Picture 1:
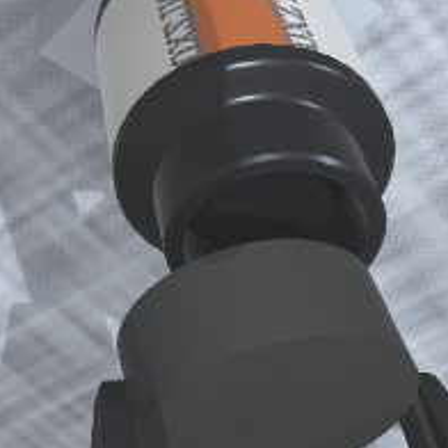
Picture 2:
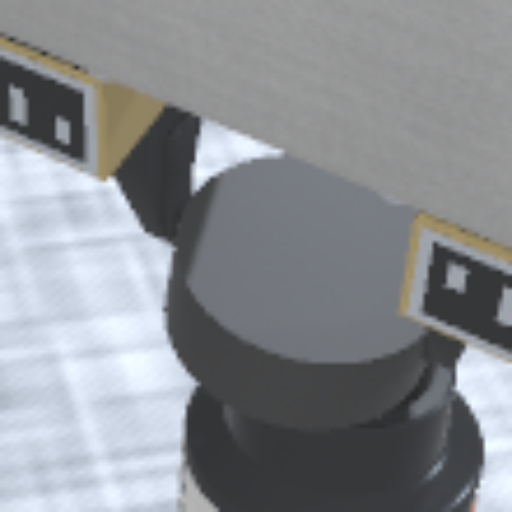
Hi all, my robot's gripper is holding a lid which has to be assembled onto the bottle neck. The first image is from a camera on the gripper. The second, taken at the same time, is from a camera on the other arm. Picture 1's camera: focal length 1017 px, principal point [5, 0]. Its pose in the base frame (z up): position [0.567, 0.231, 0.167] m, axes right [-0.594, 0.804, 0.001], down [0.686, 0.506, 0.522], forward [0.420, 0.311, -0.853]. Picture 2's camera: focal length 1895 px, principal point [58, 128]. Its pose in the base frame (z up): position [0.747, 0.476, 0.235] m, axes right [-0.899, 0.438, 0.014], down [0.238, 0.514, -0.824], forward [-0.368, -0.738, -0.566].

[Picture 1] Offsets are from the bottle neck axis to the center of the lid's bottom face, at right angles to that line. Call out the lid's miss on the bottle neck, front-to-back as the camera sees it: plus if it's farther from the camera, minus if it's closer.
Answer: +4.4 mm
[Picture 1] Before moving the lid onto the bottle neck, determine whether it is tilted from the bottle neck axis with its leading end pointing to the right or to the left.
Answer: left
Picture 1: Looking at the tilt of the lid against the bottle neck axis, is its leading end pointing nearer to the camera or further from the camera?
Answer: nearer
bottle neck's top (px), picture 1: [275, 240]
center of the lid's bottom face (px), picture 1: [244, 320]
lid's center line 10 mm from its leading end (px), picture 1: [270, 390]
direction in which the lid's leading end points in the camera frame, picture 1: [-0.14, -0.63, 0.77]
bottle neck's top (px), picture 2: [343, 354]
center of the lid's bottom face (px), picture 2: [296, 322]
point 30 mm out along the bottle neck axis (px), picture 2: [367, 173]
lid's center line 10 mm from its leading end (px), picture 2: [308, 272]
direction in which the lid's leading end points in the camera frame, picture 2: [-0.07, 0.71, 0.71]
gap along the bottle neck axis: 8.3 mm
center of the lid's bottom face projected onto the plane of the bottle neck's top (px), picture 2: [290, 369]
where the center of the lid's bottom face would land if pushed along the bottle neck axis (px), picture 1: [232, 274]
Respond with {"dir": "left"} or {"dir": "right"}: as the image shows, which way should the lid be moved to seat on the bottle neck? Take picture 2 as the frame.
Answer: {"dir": "right"}
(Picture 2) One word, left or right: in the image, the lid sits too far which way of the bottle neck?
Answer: left
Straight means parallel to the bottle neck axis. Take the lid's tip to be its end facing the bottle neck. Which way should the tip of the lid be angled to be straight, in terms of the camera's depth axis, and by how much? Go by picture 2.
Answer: Toward the camera, 10°
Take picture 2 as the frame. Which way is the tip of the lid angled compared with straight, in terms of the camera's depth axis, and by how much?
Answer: Away from the camera, 10°
